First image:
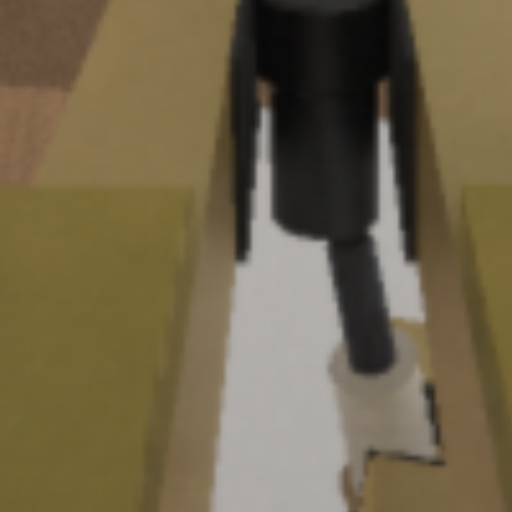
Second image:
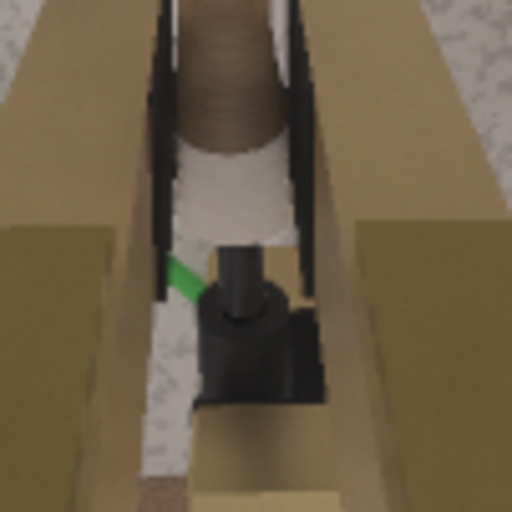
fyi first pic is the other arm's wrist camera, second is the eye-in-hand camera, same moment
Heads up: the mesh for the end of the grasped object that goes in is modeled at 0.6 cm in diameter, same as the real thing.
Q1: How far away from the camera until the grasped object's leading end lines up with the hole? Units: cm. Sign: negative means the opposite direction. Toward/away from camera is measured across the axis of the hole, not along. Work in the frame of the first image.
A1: 0.02
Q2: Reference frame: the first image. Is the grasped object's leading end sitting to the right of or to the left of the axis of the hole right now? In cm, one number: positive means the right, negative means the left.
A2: 0.29
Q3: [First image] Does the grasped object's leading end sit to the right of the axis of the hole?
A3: yes
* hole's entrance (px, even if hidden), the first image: (325, 213)
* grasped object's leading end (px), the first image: (349, 237)
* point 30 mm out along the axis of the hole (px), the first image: (328, 432)
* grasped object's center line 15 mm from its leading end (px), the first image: (370, 346)
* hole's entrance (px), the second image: (242, 306)
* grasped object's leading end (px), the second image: (242, 302)
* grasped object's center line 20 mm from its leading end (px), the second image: (235, 194)
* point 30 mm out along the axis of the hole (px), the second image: (235, 117)
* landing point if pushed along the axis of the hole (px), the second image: (243, 321)
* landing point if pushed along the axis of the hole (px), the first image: (348, 213)
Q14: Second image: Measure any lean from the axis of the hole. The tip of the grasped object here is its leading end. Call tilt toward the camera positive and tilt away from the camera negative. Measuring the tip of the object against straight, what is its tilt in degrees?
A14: -9.4°
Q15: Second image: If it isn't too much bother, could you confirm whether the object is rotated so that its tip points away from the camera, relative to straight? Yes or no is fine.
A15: Yes
